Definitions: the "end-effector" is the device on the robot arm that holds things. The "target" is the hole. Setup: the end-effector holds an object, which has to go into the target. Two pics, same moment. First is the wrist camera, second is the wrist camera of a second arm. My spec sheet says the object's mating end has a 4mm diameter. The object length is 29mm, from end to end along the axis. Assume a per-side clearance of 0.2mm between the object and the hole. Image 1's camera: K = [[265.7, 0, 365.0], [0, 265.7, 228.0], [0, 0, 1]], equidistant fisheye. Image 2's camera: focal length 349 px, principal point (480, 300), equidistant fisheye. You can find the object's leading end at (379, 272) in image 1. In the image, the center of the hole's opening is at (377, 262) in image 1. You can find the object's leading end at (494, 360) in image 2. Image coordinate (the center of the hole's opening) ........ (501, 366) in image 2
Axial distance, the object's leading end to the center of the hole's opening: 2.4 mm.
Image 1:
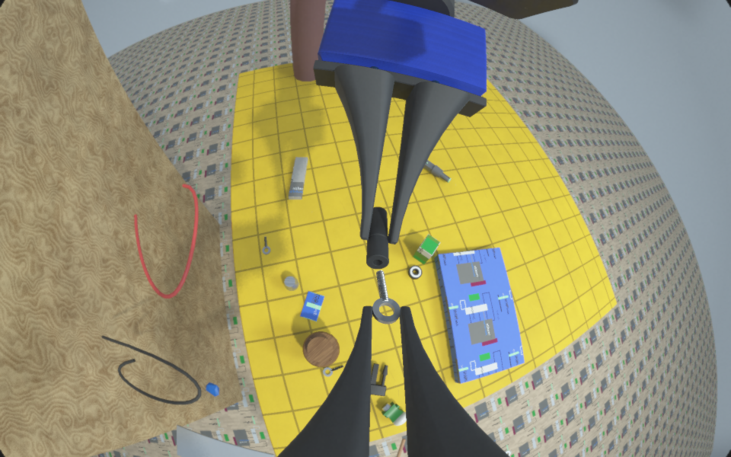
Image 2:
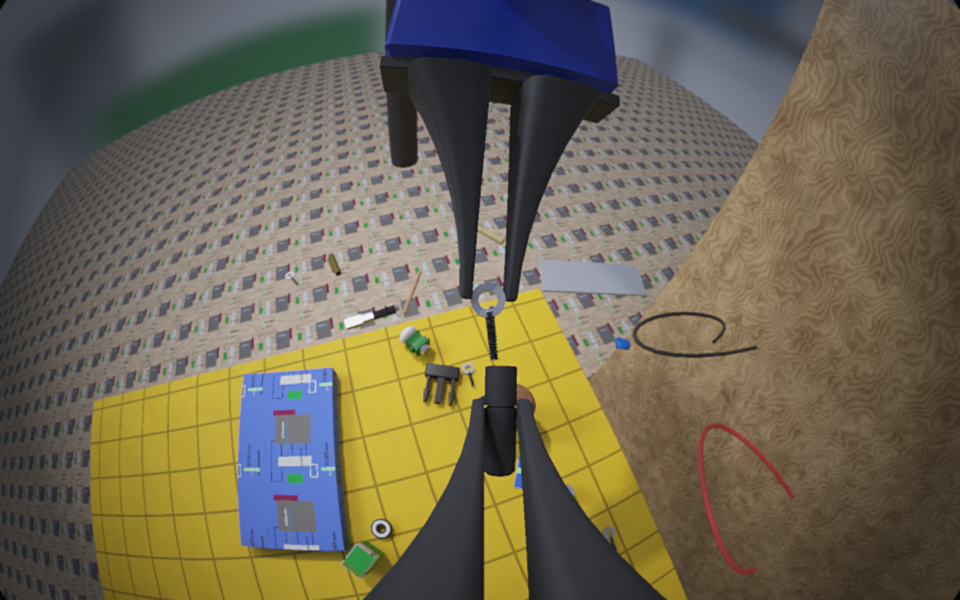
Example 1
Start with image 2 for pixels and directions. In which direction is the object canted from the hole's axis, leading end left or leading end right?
Right

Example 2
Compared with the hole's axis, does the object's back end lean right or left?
Left
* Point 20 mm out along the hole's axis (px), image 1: (377, 297)
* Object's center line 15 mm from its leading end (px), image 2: (490, 319)
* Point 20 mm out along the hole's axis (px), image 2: (501, 310)
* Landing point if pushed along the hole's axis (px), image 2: (494, 366)

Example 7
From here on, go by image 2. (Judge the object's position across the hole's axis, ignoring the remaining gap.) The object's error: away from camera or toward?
Away from the camera.
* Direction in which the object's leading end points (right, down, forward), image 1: [-0.09, -0.66, 0.74]
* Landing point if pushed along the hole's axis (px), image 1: (379, 269)
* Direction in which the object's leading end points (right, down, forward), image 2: [0.10, 0.98, -0.19]

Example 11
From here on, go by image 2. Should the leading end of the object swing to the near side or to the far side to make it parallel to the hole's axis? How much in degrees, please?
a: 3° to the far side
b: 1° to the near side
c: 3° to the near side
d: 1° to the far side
c

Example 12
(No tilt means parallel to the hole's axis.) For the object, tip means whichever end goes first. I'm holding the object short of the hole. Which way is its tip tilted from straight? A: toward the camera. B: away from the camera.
B

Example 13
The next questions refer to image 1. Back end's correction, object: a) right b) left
b
